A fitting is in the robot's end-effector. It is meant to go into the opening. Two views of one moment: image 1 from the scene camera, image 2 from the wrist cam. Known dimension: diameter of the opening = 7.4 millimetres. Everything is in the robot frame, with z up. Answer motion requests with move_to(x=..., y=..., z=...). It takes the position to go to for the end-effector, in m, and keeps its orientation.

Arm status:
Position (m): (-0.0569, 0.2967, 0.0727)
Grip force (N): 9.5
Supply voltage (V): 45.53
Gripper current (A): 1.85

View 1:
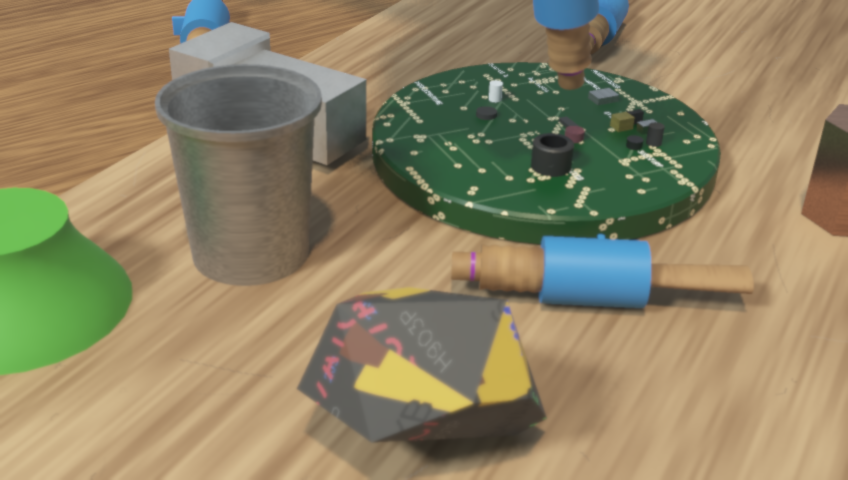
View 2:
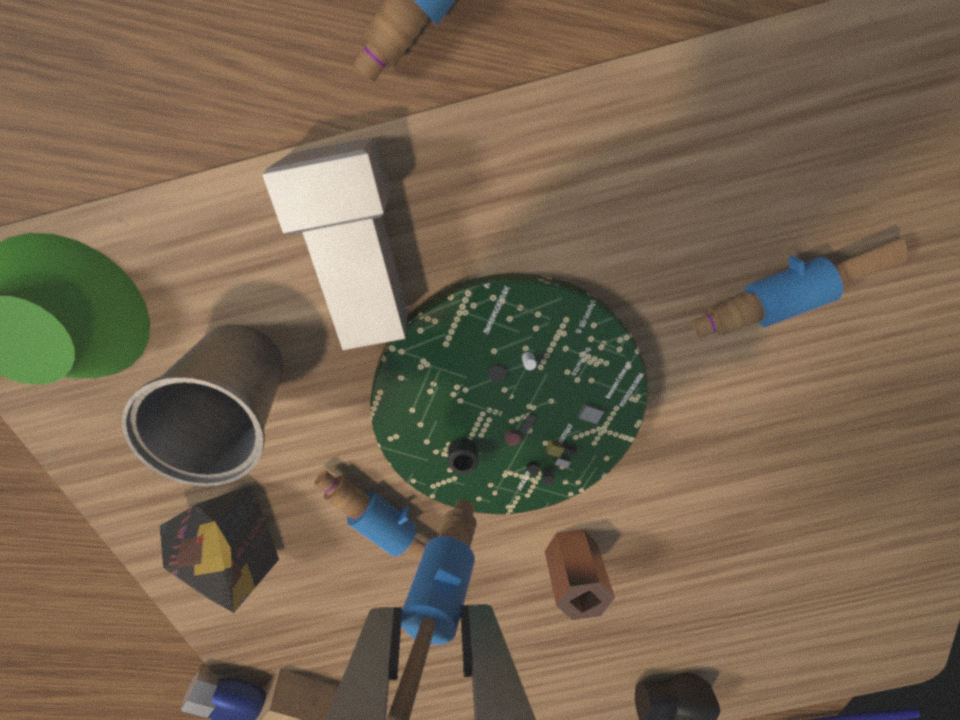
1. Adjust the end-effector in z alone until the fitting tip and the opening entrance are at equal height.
move_to(x=-0.0569, y=0.2967, z=0.0547)

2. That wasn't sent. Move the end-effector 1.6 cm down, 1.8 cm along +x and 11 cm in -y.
move_to(x=-0.0389, y=0.1867, z=0.0567)
